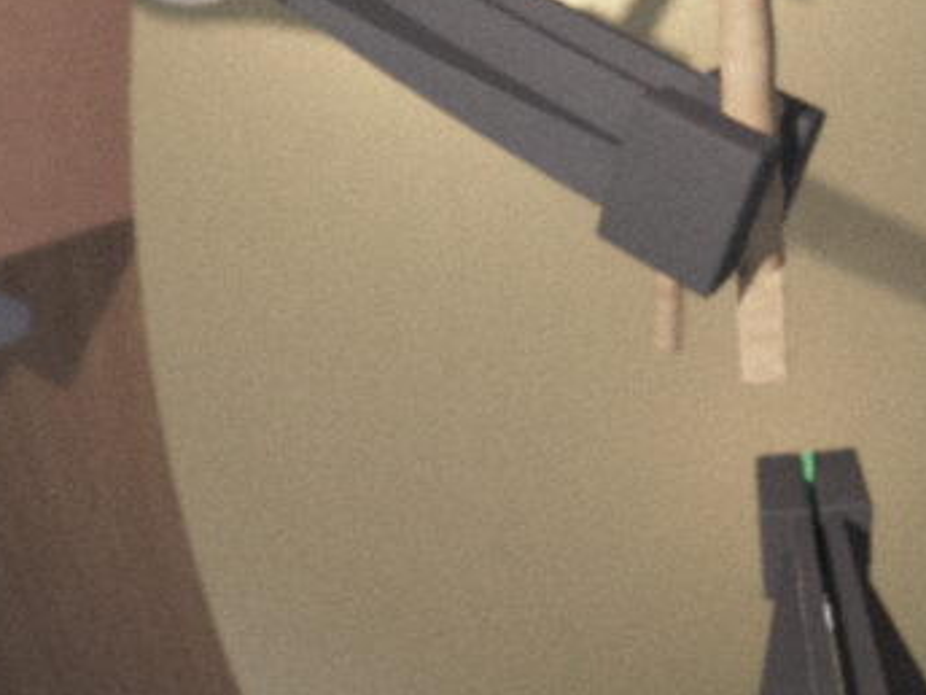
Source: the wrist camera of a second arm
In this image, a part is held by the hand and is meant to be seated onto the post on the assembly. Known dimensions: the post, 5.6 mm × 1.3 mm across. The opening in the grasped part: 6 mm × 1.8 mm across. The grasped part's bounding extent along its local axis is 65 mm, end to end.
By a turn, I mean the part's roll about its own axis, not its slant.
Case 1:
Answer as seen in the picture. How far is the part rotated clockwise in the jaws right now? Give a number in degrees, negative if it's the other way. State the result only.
-25

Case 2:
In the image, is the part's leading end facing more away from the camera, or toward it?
away

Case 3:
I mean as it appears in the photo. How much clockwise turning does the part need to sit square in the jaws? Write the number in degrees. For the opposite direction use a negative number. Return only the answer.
25

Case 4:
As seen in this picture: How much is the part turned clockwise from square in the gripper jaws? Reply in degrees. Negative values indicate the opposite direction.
-25

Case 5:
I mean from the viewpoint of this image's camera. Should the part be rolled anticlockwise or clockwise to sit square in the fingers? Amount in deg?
clockwise, 25°
